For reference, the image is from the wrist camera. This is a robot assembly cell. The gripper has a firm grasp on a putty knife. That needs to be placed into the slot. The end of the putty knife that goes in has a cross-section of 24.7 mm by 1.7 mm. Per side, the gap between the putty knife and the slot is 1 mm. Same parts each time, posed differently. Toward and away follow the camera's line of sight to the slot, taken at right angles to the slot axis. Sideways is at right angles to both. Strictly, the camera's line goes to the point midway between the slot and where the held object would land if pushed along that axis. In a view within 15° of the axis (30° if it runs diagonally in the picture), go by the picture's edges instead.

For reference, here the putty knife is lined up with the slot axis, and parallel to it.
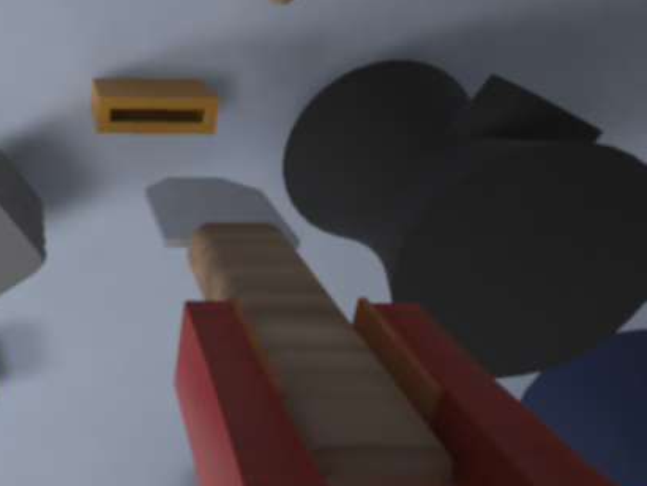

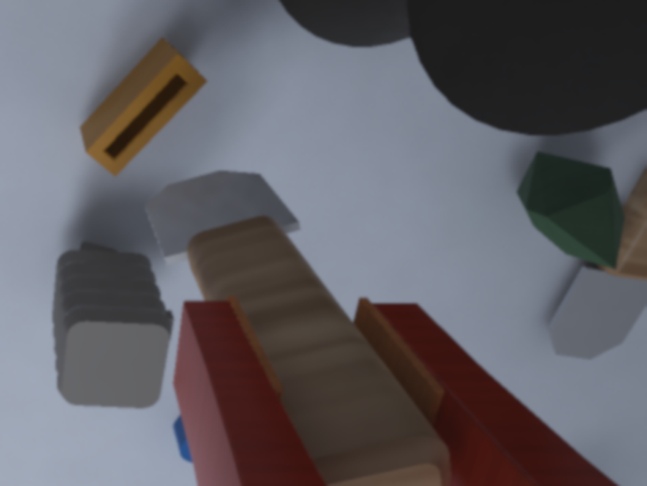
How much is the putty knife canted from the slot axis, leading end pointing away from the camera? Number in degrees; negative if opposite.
0
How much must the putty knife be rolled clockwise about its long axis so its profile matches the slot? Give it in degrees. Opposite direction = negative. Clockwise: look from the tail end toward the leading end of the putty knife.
-33
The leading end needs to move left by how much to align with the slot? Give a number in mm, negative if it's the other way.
3
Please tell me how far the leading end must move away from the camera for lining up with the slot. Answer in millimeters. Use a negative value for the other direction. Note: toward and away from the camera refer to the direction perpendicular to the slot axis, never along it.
-8
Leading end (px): (194, 179)
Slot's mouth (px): (145, 117)
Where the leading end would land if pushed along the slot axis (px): (170, 137)

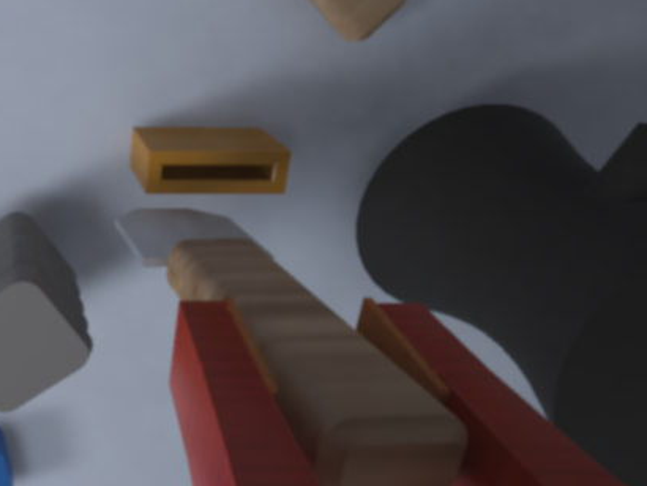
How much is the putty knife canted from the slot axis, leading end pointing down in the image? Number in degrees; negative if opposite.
4
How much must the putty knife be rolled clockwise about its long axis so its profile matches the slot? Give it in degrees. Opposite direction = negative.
-1
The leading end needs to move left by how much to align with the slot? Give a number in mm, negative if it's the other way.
-15
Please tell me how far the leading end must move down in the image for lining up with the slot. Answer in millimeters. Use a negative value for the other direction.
-5
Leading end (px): (161, 210)
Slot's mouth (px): (218, 172)
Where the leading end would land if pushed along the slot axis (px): (152, 194)

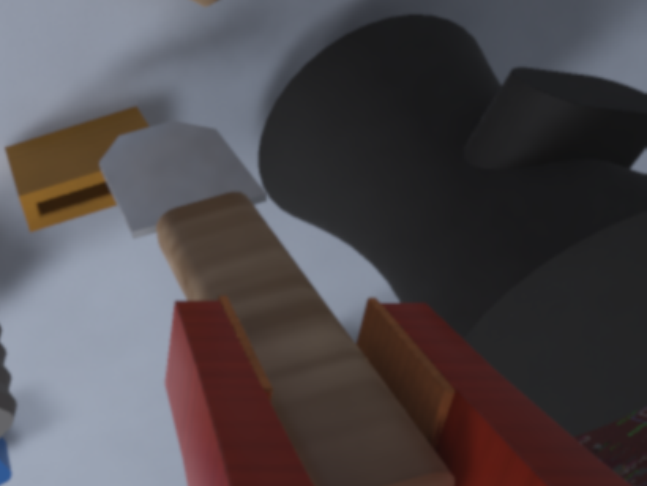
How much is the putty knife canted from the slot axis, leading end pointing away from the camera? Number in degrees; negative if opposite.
0
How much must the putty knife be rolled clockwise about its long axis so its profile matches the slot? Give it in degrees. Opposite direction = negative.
-2
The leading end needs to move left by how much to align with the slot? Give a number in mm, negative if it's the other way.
16
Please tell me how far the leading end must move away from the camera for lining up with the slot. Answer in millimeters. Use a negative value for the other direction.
9
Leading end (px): (146, 129)
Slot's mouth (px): (96, 192)
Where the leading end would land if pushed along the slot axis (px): (145, 129)

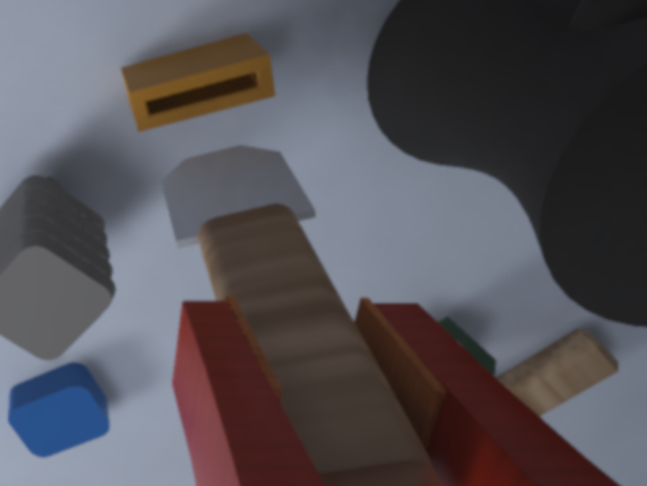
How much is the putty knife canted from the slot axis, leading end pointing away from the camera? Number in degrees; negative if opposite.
-2
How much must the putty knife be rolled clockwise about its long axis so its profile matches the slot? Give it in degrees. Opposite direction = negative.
1
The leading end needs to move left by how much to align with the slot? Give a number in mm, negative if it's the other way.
-5
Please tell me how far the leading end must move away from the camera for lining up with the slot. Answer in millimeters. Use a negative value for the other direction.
-4
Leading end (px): (213, 153)
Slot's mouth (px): (202, 94)
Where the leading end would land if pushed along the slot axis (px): (193, 118)

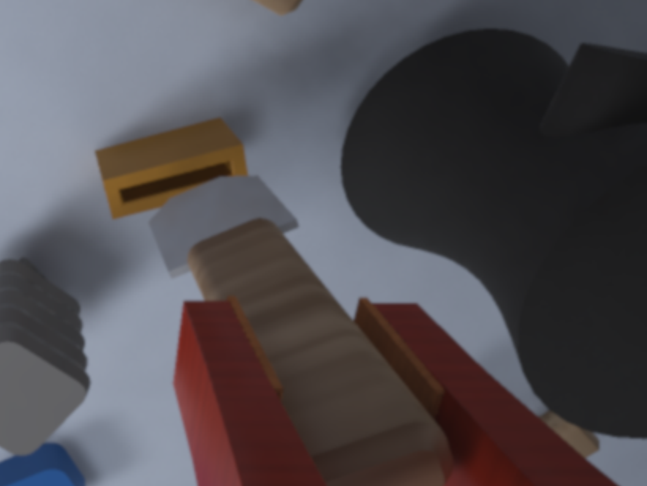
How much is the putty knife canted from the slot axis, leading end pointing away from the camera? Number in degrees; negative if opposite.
2
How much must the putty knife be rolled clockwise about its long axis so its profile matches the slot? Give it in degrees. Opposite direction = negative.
10
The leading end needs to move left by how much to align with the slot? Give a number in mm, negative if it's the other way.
3
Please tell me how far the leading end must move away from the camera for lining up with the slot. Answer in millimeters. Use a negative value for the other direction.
1
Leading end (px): (195, 189)
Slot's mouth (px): (176, 182)
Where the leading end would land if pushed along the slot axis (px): (185, 171)

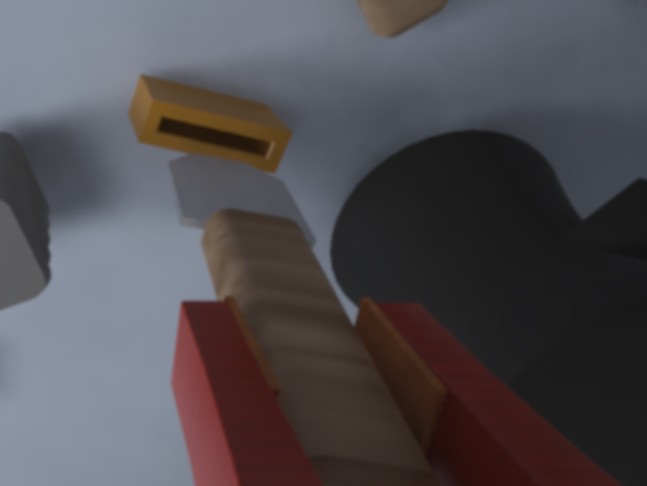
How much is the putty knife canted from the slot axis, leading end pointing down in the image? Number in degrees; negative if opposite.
-3
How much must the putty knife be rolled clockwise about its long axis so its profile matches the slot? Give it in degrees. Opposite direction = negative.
4
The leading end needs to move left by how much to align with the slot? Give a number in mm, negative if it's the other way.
-1
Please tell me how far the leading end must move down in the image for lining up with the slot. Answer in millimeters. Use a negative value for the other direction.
-1
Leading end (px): (218, 159)
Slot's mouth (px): (215, 137)
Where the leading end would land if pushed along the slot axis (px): (208, 142)

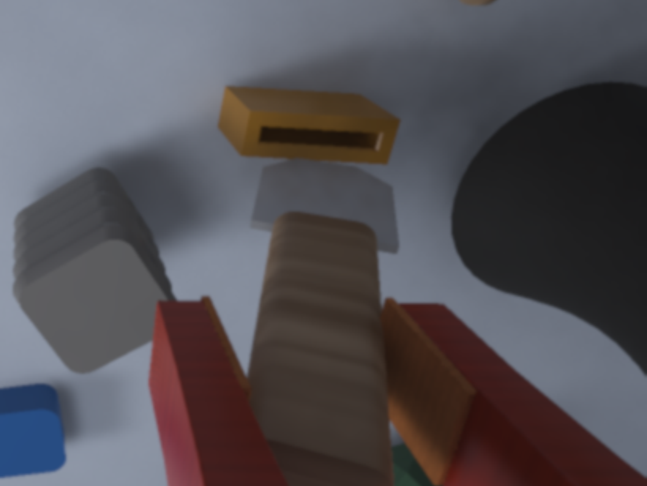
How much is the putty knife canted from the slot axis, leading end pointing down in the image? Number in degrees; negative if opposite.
-5
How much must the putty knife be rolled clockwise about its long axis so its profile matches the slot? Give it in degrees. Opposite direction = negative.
3
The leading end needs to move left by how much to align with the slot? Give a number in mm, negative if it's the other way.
-2
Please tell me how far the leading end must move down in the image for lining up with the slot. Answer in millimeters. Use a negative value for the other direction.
-3
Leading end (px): (325, 164)
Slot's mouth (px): (319, 138)
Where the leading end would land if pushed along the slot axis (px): (310, 149)
